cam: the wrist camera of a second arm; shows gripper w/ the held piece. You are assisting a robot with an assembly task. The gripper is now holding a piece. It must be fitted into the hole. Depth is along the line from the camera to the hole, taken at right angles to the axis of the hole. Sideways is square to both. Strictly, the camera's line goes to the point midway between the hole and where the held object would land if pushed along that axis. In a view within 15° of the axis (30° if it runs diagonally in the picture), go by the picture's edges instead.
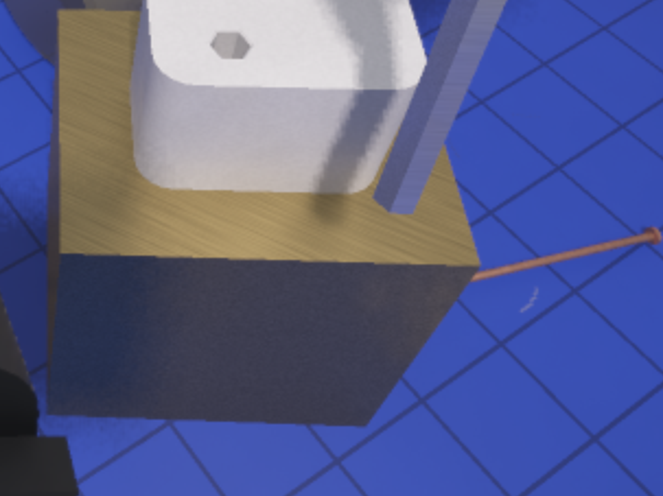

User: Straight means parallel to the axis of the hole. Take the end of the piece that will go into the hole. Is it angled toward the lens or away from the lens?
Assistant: Toward the lens
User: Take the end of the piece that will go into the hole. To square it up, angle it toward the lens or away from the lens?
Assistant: Away from the lens
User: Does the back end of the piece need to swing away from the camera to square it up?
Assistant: No
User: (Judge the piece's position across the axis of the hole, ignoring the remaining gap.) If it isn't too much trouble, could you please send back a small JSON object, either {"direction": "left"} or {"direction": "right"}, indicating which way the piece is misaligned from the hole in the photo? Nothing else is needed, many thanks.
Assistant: {"direction": "right"}
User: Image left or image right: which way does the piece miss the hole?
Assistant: Image right
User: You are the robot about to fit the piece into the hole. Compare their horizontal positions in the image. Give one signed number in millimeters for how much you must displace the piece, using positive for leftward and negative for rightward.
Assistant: +31 mm
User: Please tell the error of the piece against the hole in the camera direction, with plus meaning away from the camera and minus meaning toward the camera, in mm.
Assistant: -22 mm
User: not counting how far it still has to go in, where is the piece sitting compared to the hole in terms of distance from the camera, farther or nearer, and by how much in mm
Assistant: nearer, 22 mm
